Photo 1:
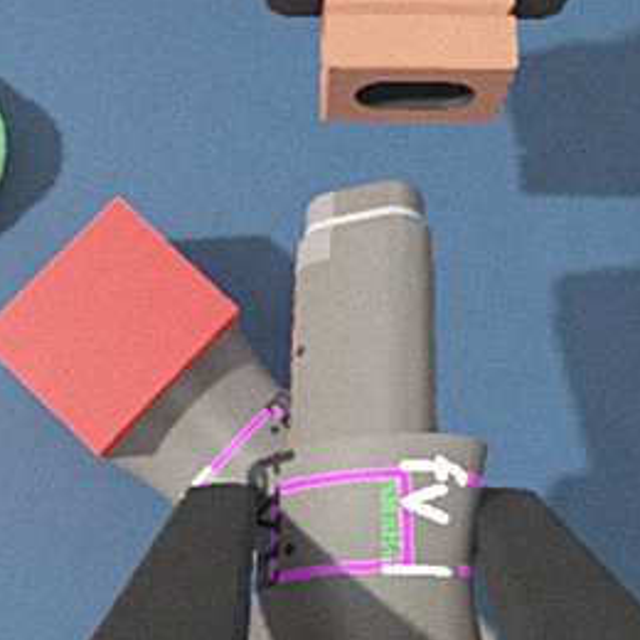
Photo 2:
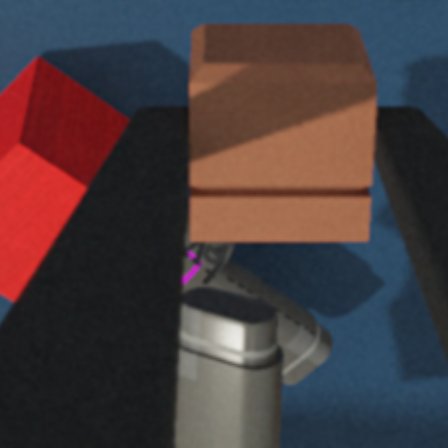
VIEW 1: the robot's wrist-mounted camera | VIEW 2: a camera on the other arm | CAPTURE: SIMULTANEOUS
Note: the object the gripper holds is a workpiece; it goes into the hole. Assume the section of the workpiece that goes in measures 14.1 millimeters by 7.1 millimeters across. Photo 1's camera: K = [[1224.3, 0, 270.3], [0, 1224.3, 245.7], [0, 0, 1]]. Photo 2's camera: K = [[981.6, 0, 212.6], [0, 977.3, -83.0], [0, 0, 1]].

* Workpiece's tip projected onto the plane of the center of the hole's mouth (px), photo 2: [228, 213]
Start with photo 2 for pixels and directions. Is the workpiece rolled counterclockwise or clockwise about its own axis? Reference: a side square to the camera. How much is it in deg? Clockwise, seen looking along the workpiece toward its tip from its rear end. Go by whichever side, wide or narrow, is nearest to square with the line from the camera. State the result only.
Counterclockwise, 23.9°
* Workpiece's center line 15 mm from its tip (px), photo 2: [224, 408]
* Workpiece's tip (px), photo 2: [227, 304]
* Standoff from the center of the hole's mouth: 14.4 mm
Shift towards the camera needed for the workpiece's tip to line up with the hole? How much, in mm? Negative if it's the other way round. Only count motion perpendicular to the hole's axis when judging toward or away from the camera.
-1.4
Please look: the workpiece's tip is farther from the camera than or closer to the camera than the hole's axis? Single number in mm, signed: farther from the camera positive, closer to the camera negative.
-1.4
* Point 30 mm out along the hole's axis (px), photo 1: [421, 335]
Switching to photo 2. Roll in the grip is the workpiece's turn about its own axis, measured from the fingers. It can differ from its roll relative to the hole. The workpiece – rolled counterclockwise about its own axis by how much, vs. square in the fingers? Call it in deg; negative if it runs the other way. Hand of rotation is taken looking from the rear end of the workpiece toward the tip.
+25.8
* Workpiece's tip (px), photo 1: [364, 202]
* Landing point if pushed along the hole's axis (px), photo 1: [363, 91]
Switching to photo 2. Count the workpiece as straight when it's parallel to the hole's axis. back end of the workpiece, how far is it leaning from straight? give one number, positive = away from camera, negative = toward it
-11.6°
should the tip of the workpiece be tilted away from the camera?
no
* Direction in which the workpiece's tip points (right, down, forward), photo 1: [0.05, -0.85, 0.52]
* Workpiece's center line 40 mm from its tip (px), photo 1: [361, 538]
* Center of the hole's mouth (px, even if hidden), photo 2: [275, 208]
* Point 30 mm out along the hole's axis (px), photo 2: [271, 390]
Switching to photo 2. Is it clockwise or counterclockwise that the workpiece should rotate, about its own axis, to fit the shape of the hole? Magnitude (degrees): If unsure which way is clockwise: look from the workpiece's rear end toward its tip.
Clockwise, 25.9°
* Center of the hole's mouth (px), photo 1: [414, 96]
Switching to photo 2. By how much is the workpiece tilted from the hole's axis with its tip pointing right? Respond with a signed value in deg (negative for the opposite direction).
+1.4
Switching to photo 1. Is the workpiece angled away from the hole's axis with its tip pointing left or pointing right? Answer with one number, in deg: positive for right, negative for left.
+0.8
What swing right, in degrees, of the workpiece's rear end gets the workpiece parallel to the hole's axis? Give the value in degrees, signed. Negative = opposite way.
+0.8
